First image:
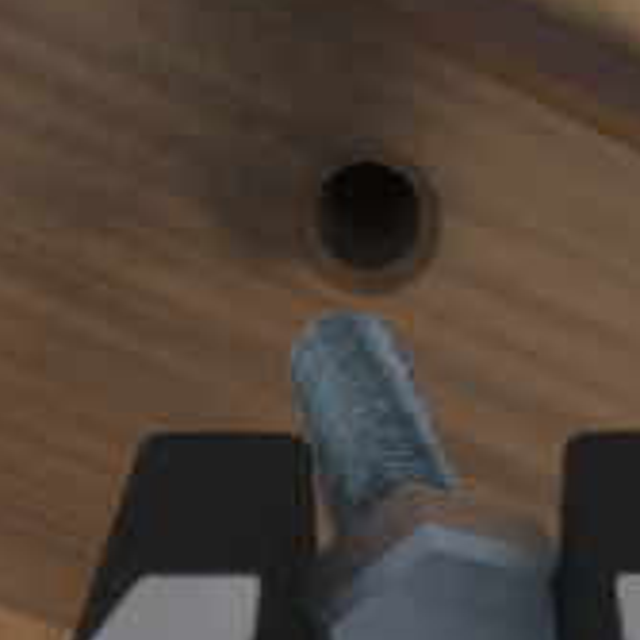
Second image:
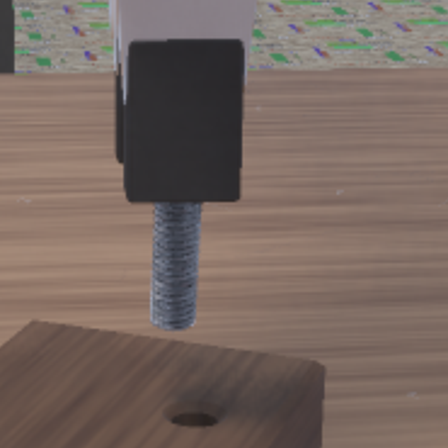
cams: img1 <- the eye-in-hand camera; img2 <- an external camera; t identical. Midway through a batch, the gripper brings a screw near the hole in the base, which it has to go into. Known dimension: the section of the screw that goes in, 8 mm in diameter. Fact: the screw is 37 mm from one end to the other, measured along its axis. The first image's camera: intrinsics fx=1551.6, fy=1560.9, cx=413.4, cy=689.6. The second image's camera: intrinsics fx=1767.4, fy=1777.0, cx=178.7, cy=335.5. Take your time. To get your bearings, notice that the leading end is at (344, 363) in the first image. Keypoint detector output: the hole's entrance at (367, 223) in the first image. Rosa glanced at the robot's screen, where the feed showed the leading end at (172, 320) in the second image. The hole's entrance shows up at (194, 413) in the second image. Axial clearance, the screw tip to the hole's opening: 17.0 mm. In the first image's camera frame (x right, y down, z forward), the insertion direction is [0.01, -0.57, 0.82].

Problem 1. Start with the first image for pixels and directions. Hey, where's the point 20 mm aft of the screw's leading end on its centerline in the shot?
(391, 496)

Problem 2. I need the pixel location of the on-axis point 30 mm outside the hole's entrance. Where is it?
(349, 386)

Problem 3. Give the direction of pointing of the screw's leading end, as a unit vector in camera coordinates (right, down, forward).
[-0.17, -0.56, 0.81]

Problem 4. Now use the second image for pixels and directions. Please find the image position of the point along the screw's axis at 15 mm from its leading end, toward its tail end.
(176, 243)

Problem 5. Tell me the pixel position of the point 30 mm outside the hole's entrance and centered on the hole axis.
(198, 249)

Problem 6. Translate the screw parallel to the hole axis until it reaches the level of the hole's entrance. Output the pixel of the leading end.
(171, 411)

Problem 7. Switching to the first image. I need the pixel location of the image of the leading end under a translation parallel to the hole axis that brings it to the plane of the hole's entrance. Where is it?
(354, 276)

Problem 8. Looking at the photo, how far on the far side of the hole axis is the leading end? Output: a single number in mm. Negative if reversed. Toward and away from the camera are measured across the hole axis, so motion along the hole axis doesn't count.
4

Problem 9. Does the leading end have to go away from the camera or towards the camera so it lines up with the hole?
Towards

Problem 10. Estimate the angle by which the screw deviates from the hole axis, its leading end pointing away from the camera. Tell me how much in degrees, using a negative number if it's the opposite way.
1.9

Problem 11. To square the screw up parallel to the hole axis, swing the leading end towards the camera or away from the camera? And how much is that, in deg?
Towards, 1.9°

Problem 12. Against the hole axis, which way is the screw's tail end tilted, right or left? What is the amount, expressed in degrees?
Right, 10.5°

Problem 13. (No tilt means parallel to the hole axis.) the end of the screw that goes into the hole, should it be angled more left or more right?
right
